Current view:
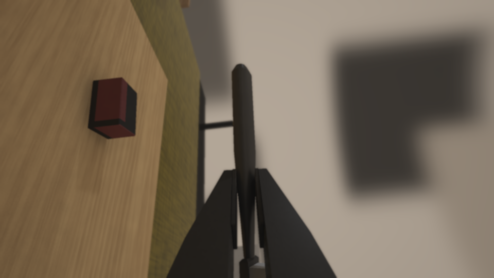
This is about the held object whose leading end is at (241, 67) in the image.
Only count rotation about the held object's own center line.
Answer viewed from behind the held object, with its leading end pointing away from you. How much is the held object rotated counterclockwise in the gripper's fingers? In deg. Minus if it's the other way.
26
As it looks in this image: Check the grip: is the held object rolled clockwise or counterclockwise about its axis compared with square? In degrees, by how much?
counterclockwise, 26 deg
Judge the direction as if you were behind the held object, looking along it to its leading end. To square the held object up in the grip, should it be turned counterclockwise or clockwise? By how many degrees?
clockwise, 26 deg
